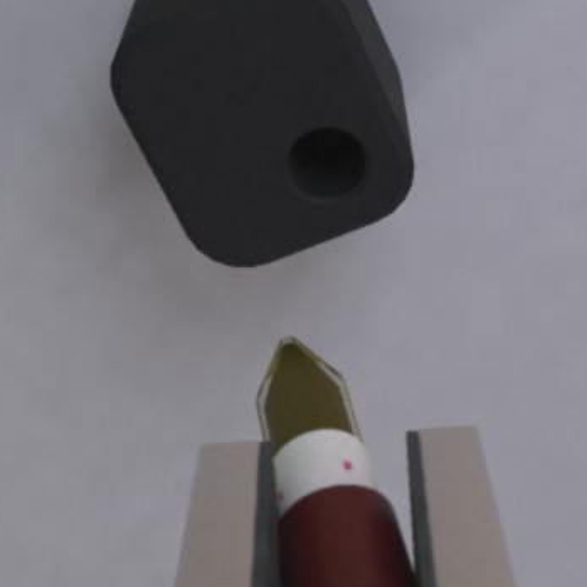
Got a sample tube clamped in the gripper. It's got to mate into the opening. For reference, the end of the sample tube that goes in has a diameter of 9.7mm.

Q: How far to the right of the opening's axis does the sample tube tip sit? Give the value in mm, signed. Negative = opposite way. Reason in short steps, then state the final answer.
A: Tip at [288, 345], opening at [326, 165]
Gap along the axis ≈ 43.2 mm
Pushed straight in, it lands at [293, 168]
Its miss has a component of 33.1 px left
Scale that way ≈ 7.19 px/mm
Offset = 33.1 / 7.19 = 4.6 mm
=> -4.6
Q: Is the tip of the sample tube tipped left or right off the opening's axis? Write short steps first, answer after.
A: Tip at [288, 345]
30 mm back along its center line: [341, 556]
If it were straight, that would be at [282, 537]
The difference has a component of 59.1 px right
At about 11.16 px/mm, that's 59.1 / 11.16 = 5.3 mm
Its rear end leans asin(5.3 / 30) = 10° that way, so its tip points left
=> Left
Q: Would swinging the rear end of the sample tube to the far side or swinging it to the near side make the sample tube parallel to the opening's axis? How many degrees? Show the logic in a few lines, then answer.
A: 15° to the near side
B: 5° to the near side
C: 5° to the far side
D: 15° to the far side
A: Tip at [288, 345]
30 mm back along its center line: [341, 556]
If it were straight, that would be at [282, 537]
The difference has a component of 23.6 px to the far side
At about 8.86 px/mm, that's 23.6 / 8.86 = 2.7 mm
Its rear end leans asin(2.7 / 30) = 5° that way, so its tip points to the near side
=> B
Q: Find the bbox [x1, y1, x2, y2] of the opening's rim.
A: [287, 129, 366, 200]
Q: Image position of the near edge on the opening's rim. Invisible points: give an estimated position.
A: [327, 129]
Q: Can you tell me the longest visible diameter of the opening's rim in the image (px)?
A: 79
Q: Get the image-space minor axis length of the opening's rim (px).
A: 70
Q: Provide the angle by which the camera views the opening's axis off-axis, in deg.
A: 26
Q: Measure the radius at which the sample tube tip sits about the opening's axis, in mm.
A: 4.6
